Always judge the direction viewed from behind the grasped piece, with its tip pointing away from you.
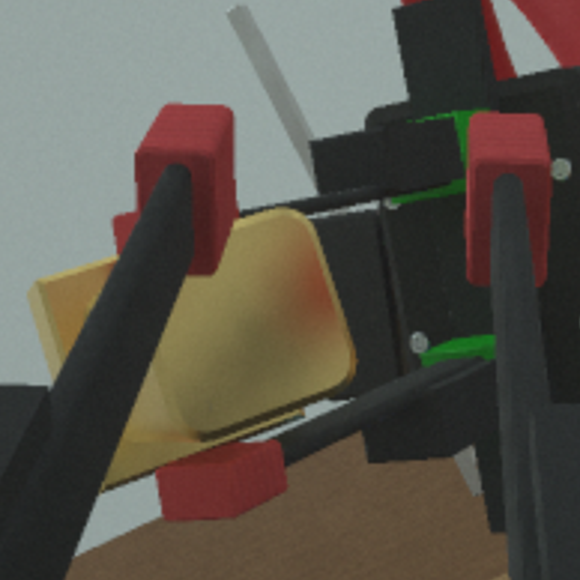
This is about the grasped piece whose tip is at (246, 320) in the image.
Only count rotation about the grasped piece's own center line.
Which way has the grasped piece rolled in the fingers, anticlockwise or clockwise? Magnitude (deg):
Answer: clockwise, 6°
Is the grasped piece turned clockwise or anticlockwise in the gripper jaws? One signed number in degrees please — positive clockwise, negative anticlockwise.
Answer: +6
